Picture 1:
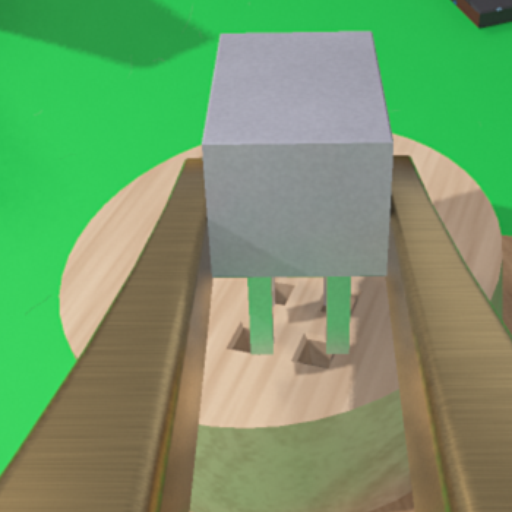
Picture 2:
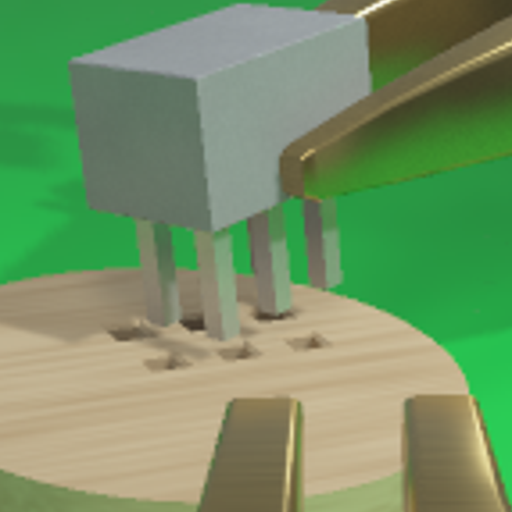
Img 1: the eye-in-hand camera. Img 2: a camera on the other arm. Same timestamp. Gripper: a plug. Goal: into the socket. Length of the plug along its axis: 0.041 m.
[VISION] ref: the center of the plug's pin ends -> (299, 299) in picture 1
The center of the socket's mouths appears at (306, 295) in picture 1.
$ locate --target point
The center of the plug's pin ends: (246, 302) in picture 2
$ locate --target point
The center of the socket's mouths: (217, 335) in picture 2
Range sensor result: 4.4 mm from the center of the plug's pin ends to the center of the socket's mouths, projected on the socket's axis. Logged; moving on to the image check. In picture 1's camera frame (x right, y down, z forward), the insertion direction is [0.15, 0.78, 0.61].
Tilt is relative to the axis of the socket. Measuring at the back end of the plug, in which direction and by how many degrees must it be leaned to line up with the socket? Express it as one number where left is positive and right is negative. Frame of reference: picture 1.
+8°

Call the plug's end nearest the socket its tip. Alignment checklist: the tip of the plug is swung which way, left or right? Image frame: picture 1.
left

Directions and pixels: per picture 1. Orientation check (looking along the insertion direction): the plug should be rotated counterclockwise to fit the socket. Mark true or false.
False

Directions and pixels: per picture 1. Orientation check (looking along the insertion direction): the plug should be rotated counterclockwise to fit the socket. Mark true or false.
False
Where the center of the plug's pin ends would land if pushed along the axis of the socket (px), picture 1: (302, 317)
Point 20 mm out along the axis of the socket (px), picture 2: (224, 212)

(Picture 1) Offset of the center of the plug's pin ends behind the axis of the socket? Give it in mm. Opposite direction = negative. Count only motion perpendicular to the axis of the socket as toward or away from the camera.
-5.2

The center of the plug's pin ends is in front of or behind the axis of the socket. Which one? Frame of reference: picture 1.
In front
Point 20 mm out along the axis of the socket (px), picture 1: (290, 209)
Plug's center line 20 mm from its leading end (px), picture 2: (233, 178)
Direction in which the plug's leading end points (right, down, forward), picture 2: [0.08, 0.89, 0.44]

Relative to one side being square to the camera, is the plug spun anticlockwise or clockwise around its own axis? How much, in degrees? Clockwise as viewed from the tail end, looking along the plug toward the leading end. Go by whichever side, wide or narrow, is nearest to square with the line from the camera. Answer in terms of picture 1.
0 degrees

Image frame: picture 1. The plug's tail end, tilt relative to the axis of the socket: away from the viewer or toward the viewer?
Away

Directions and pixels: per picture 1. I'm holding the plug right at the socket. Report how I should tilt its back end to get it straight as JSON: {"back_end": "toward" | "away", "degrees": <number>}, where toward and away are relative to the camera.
{"back_end": "toward", "degrees": 4}
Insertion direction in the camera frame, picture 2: [-0.08, 0.89, 0.45]
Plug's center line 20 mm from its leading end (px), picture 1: (298, 201)
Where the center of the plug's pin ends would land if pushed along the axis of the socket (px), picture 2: (244, 328)

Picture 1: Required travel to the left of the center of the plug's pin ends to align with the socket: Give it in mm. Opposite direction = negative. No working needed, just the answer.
-1.4

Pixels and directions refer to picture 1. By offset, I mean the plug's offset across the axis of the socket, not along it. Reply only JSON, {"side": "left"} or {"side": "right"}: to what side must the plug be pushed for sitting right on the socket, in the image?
{"side": "right"}

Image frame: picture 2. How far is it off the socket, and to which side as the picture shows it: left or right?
4.1 mm to the right

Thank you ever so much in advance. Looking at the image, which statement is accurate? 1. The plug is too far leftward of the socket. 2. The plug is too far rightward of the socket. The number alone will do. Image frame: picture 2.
2
